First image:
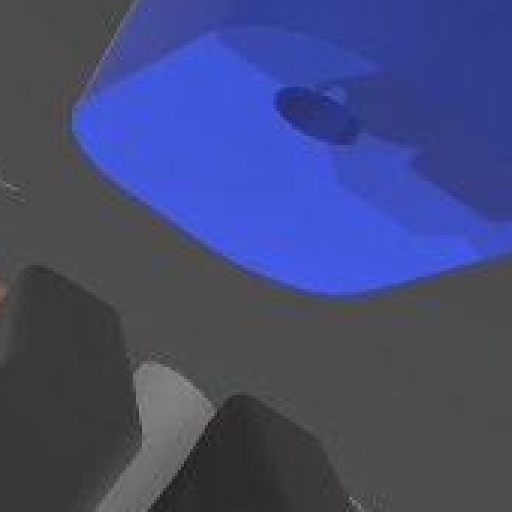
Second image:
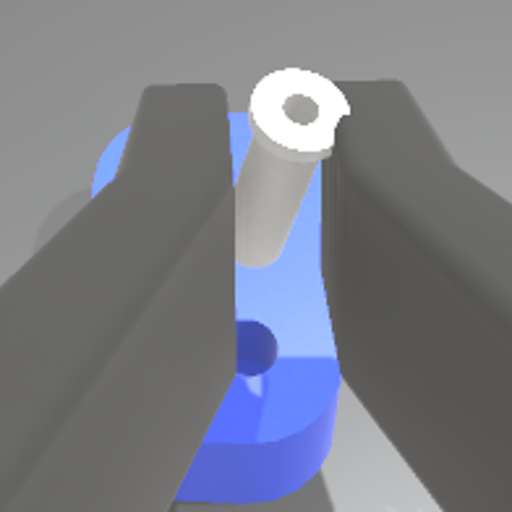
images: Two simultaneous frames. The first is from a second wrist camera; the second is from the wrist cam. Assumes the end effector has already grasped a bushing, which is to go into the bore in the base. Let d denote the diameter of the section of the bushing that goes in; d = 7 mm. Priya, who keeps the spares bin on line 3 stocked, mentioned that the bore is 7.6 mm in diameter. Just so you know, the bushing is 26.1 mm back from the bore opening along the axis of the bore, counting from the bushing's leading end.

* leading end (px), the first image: (178, 393)
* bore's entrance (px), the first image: (317, 116)
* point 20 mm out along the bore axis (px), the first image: (209, 328)
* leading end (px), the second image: (250, 239)
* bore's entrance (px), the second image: (245, 348)
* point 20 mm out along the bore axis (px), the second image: (248, 262)
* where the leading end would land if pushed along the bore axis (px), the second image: (246, 353)
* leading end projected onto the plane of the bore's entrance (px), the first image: (321, 113)

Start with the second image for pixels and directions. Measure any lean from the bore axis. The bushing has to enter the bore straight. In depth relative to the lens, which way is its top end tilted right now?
Away from the lens

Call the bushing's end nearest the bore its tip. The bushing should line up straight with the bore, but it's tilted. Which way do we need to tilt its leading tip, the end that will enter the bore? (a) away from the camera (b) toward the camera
a

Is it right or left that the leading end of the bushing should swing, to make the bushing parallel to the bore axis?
right

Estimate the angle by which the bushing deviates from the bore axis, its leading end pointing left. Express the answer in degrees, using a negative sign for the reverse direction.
11

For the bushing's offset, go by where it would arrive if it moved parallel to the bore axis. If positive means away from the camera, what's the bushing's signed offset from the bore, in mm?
-0.7 mm

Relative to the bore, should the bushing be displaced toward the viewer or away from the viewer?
Away from the viewer

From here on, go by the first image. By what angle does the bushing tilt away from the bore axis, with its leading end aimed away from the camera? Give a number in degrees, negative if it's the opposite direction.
2
